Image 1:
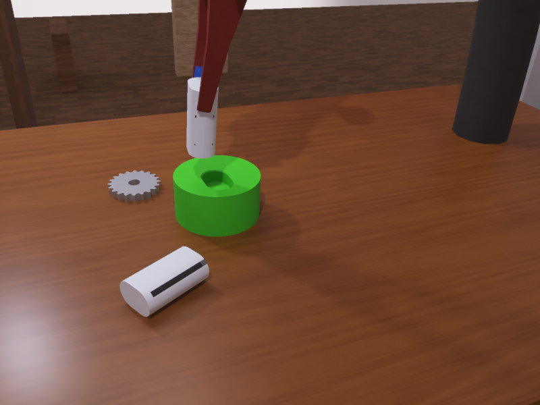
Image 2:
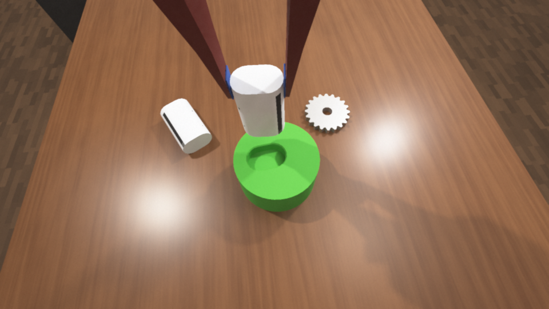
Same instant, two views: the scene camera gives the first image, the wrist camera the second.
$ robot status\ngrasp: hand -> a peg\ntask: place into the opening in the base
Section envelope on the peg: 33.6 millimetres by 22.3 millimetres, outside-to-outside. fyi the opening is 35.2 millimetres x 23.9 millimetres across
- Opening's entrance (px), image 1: (217, 179)
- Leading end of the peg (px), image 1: (200, 149)
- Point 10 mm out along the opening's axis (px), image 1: (217, 169)
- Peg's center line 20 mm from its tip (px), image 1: (201, 127)
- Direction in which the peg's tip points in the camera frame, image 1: [-0.10, 0.84, 0.53]
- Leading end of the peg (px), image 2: (264, 124)
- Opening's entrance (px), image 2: (266, 156)
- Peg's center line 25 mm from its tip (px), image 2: (261, 107)
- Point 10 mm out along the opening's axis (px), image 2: (265, 151)
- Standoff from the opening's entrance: 31 mm
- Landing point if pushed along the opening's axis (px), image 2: (266, 142)
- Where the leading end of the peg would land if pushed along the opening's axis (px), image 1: (201, 181)
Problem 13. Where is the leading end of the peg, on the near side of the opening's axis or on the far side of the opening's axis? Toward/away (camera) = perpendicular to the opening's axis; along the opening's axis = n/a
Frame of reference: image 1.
Near side
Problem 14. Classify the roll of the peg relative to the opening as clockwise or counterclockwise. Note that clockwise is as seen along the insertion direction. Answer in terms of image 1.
Clockwise
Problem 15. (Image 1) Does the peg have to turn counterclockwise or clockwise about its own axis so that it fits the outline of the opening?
Counterclockwise
